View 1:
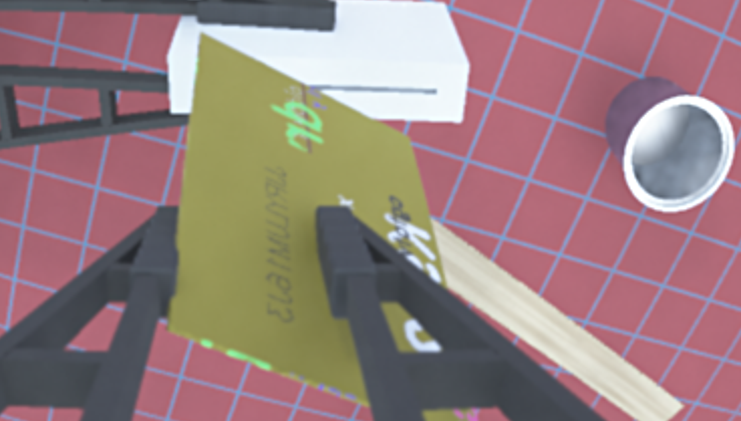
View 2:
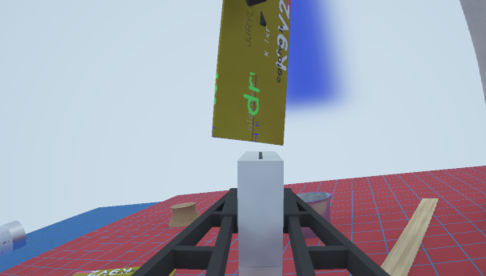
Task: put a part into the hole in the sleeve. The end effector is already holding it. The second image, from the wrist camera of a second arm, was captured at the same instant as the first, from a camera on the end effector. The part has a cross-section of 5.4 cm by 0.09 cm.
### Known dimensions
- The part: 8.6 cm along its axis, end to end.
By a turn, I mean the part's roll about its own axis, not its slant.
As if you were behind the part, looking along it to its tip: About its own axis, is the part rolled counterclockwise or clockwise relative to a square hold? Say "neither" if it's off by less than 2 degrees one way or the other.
Clockwise

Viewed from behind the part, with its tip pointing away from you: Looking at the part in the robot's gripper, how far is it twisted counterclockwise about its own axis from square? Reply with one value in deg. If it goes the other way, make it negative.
-30

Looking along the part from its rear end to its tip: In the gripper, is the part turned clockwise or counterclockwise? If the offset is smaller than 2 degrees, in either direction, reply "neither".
Clockwise
